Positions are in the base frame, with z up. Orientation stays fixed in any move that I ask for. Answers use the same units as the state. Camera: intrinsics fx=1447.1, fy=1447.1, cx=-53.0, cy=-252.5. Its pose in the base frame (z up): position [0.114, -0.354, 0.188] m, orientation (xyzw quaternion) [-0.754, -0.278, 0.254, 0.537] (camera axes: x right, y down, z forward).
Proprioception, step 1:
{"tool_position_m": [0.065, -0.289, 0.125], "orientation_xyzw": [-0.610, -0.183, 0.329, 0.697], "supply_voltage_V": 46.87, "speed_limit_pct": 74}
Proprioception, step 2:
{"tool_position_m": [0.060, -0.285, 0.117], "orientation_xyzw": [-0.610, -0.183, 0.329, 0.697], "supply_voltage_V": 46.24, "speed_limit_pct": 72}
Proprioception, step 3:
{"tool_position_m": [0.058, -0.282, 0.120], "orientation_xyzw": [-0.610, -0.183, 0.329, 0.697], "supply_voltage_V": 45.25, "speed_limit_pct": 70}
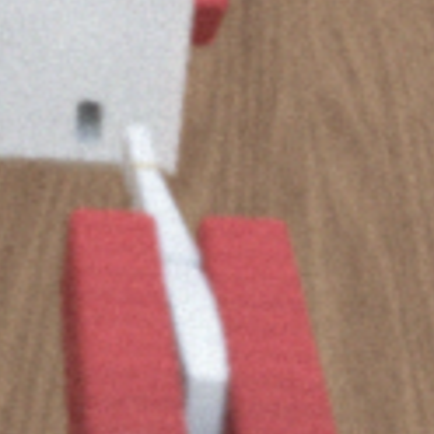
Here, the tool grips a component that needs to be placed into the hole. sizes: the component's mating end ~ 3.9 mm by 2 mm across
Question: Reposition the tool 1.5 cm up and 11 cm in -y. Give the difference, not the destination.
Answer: [0.000, -0.110, 0.015]
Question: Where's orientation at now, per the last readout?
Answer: [-0.610, -0.183, 0.329, 0.697]
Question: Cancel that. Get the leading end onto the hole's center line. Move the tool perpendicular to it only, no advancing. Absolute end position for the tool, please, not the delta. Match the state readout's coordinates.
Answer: [0.056, -0.284, 0.118]
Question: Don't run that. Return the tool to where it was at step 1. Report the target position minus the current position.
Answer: [0.007, -0.007, 0.005]
